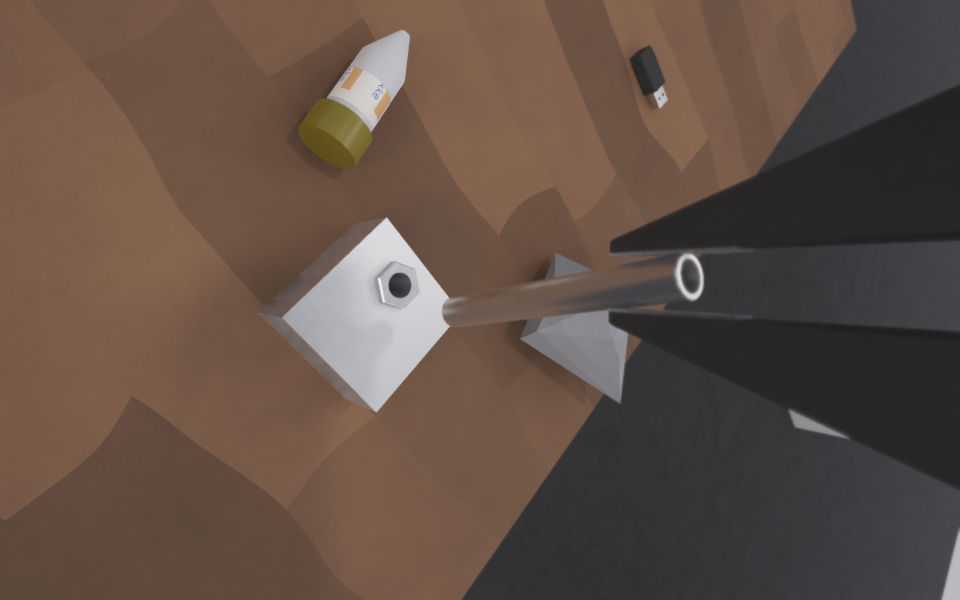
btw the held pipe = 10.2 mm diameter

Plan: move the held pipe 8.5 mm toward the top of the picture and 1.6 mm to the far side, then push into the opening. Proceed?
Not yet. Swing the held pipe's rear end 8 degrees toward the bottom of the picture, pivoting on its leading end. Then make that move, and slide it straight in.
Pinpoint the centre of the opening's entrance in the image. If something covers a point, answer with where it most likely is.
(400, 285)
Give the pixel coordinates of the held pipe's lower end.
(454, 312)
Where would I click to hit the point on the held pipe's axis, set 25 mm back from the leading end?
(502, 304)
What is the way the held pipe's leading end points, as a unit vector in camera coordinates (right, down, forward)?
[-0.61, 0.11, 0.79]
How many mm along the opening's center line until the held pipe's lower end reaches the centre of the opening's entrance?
40.9 mm
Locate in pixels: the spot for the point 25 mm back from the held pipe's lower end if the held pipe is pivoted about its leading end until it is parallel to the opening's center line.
(502, 316)
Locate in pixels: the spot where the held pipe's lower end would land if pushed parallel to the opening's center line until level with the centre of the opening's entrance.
(395, 306)
